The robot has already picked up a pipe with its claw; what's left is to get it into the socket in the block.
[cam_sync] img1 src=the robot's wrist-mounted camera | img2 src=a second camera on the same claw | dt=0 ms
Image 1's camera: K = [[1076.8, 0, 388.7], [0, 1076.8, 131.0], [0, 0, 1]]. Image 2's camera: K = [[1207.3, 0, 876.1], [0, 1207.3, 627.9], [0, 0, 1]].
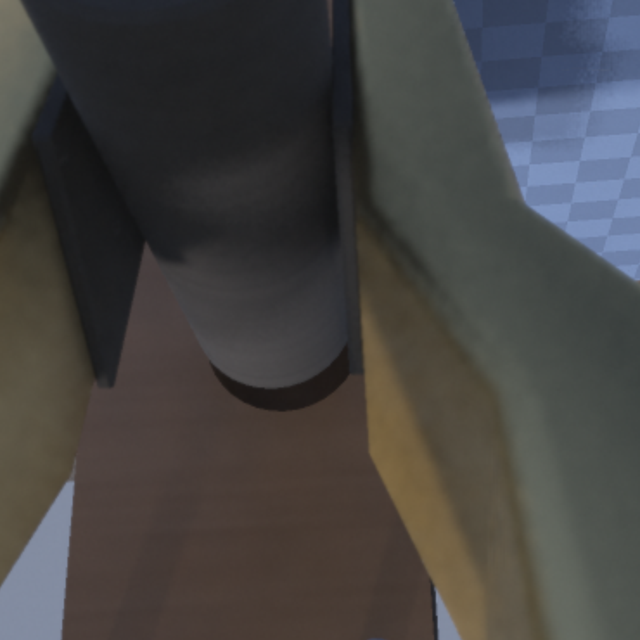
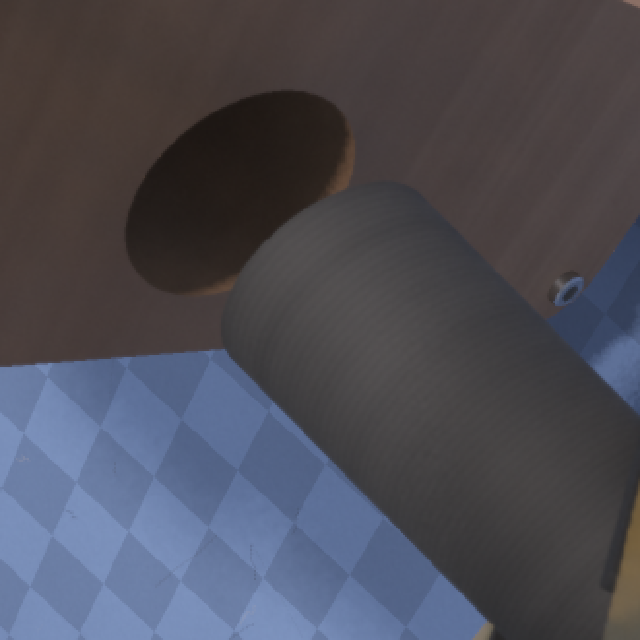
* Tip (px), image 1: (274, 308)
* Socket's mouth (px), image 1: (284, 332)
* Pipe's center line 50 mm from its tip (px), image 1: (194, 32)
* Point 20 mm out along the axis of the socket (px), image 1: (264, 263)
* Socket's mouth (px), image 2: (247, 198)
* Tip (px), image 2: (332, 280)
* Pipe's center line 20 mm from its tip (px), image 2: (544, 495)
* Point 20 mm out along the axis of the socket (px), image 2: (457, 411)
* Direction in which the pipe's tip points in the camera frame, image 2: [-0.70, -0.71, 0.03]
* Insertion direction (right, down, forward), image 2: [-0.70, -0.71, 0.02]
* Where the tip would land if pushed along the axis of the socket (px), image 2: (248, 195)
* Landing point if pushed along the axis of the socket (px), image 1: (282, 333)
